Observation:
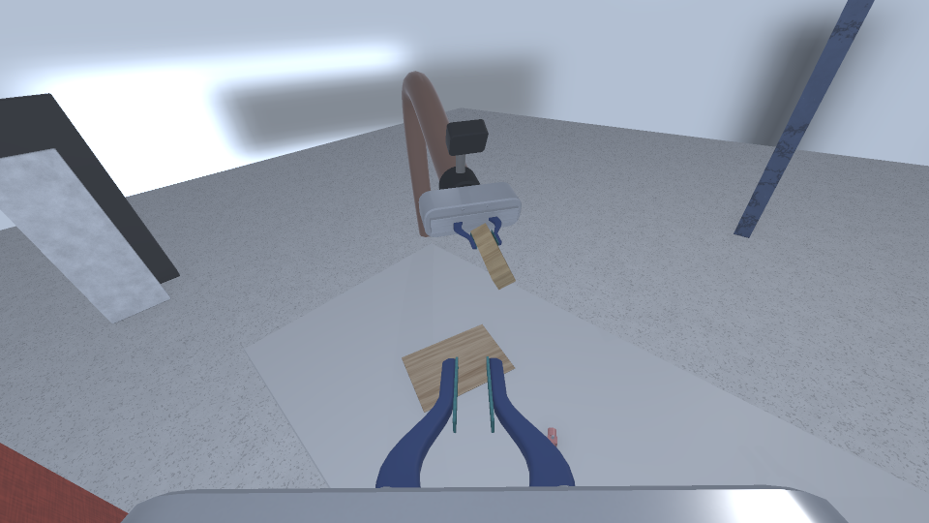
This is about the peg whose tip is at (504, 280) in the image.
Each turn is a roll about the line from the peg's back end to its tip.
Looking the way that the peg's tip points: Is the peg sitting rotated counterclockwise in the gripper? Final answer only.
No
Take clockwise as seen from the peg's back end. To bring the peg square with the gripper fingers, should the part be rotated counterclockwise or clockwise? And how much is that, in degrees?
Counterclockwise, 27°
